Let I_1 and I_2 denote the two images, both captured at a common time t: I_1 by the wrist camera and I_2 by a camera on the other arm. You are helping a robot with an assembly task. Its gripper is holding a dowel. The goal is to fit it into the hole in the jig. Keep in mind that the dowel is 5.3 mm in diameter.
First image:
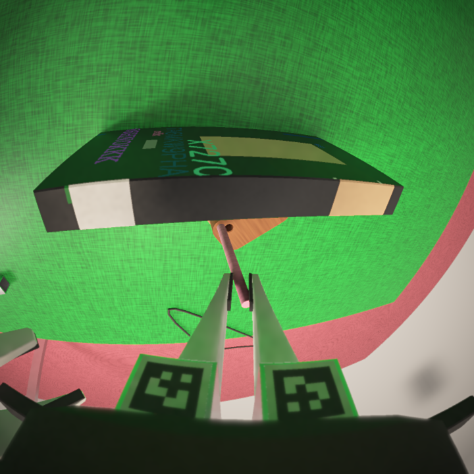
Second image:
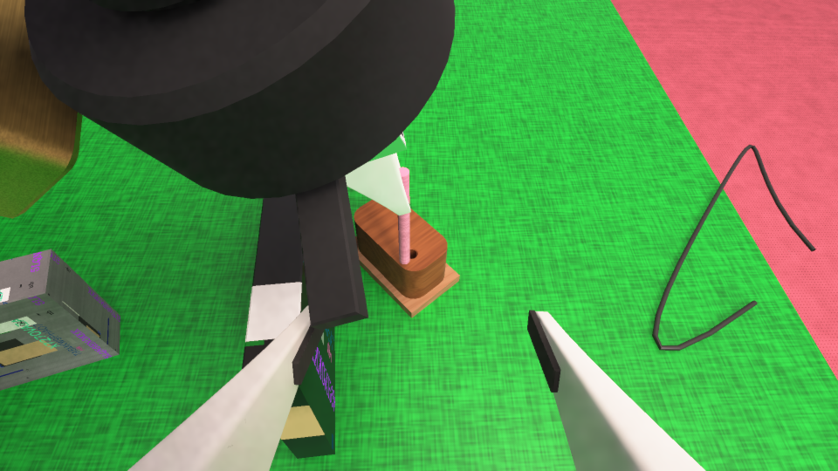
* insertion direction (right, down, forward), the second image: [-0.01, 0.61, 0.79]
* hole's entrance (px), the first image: [229, 228]
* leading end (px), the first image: [220, 227]
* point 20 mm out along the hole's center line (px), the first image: [236, 246]
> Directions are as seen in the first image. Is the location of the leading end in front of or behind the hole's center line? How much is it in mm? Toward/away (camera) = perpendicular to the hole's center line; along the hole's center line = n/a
in front, 6.1 mm
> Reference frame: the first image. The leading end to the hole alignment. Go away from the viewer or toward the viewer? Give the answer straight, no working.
away
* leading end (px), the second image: [404, 260]
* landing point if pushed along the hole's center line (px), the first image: [219, 223]
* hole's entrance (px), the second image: [411, 253]
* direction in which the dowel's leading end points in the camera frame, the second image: [-0.01, 0.61, 0.79]
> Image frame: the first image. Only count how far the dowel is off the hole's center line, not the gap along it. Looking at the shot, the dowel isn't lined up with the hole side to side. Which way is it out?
Left
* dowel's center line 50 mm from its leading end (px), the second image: [403, 191]
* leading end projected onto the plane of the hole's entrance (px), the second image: [404, 264]
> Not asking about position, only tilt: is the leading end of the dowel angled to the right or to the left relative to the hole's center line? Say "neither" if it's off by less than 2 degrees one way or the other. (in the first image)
neither
